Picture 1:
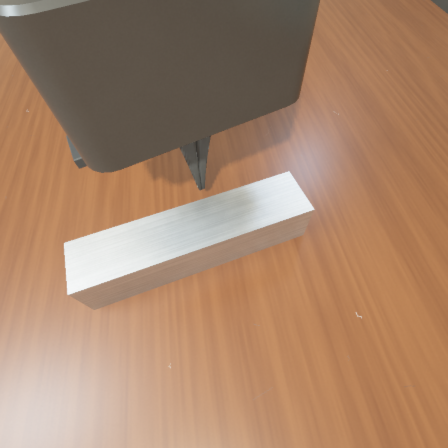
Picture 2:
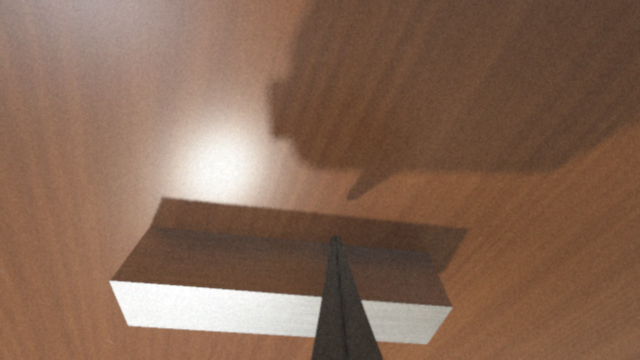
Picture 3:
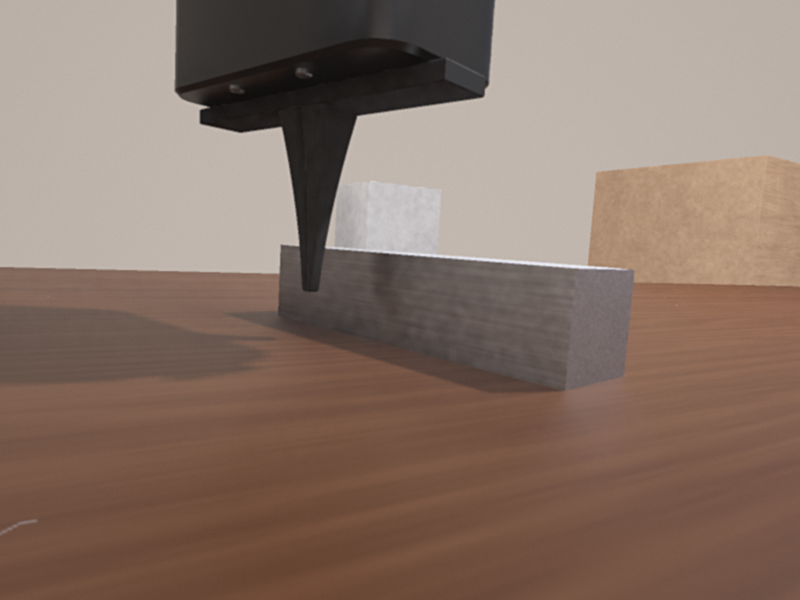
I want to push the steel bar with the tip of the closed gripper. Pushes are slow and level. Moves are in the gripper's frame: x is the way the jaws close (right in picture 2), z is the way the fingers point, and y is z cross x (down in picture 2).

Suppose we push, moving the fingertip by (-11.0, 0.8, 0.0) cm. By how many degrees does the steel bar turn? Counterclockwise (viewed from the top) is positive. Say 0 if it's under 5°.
0

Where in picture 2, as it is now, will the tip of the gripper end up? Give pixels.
(85, 249)

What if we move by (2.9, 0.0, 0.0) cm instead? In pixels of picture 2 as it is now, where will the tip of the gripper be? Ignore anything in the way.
(401, 239)

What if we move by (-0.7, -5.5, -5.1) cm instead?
(332, 221)
